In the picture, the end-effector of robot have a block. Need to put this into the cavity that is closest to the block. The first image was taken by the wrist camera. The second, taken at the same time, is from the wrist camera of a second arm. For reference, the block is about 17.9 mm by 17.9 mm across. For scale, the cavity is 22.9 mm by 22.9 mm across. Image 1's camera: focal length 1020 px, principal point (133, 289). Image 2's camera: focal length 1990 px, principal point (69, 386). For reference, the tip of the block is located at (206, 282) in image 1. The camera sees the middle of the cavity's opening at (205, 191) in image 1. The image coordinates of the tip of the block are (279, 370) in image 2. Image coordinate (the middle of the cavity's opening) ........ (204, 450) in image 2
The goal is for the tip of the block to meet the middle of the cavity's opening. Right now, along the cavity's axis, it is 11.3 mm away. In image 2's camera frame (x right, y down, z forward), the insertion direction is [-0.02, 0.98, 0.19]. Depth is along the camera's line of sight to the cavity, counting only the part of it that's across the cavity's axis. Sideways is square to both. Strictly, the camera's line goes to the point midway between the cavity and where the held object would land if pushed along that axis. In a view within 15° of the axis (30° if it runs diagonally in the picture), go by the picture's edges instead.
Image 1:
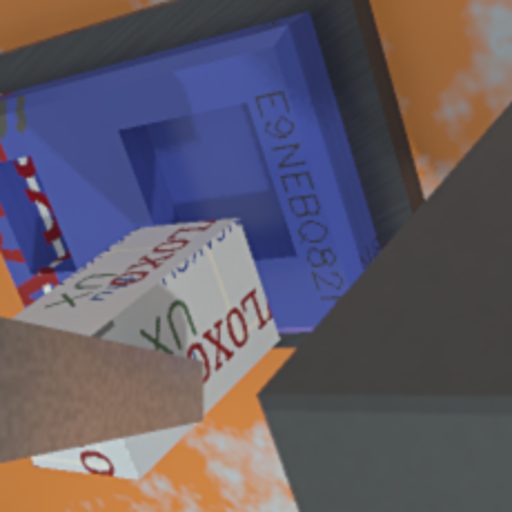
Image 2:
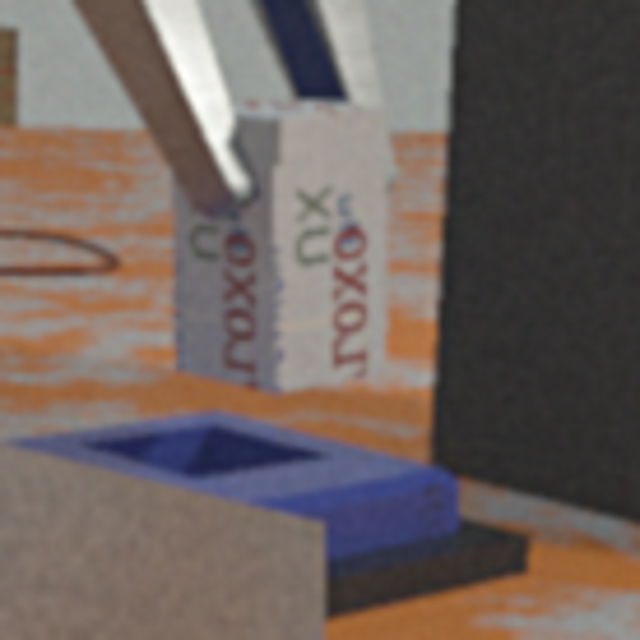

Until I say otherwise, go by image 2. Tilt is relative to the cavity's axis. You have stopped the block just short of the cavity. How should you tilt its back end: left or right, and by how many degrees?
Right, 3°
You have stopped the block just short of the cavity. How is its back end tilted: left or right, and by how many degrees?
Left, 3°
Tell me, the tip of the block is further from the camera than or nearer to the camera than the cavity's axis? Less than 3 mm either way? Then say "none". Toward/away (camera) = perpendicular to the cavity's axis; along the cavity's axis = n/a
nearer
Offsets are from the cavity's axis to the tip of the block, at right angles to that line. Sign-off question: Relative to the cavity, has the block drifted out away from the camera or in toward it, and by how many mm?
In toward the camera, 4.3 mm
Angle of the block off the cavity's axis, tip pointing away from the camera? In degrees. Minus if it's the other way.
2
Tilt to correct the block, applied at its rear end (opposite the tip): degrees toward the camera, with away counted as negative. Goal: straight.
-2°
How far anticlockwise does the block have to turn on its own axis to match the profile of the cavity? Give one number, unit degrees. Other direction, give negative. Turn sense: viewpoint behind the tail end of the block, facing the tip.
0
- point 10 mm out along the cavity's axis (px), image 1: (168, 221)
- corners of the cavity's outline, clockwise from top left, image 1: (117, 130), (247, 102), (297, 256), (169, 268)
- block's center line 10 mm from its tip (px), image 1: (164, 318)
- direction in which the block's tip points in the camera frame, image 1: [0.60, -0.47, 0.65]
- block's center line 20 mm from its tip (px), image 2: (279, 207)
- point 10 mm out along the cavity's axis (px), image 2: (207, 371)
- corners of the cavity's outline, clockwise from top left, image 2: (75, 443), (213, 423), (335, 456), (194, 480)
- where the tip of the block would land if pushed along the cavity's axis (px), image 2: (276, 460)
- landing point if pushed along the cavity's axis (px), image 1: (246, 246)
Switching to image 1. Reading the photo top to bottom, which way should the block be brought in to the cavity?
Toward the top
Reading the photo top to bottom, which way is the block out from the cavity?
Toward the bottom
